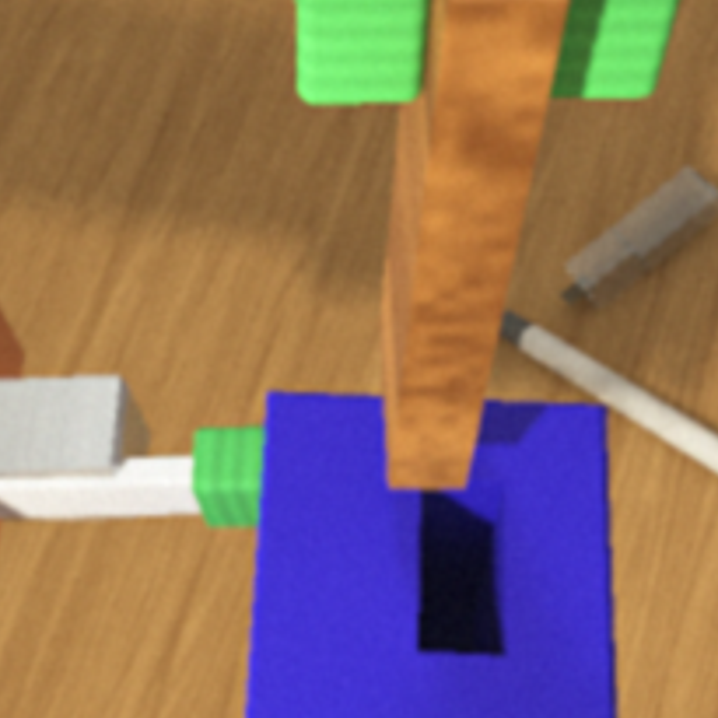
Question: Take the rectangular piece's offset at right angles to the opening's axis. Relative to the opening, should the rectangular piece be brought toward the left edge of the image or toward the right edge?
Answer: It should be brought toward the right edge.
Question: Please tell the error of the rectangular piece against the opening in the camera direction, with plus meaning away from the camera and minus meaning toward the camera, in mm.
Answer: +14 mm
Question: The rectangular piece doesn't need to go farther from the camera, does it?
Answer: No, it doesn't.
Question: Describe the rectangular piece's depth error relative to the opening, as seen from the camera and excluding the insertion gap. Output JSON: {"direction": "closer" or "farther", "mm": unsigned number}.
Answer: {"direction": "farther", "mm": 14}
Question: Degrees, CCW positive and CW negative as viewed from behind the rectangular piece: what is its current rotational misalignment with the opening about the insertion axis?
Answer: 4°
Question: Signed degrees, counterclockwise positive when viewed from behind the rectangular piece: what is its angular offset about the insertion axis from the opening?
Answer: +4
